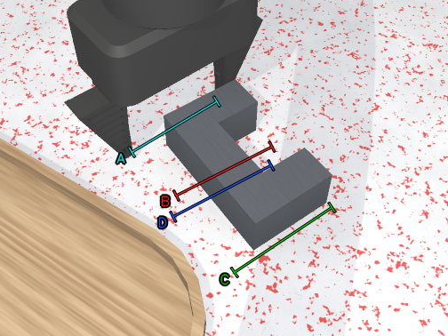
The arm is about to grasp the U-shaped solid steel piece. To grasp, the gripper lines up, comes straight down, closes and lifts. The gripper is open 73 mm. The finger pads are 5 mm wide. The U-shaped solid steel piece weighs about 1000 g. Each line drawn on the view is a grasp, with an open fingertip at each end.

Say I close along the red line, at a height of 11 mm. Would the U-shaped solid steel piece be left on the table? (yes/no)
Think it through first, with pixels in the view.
Open fingertips: [176, 195] and [271, 146]
Way in: clear.
The fingers overlap it by 19 mm from their tips.
Width at the pads: 25 mm
Once gripped, the pads press on it head-on.
Weight: about 1000 g
Center of mass: [237, 162], 11 mm horizontally from the middle of where it's gripped
The pads can hold that.
Answer: no
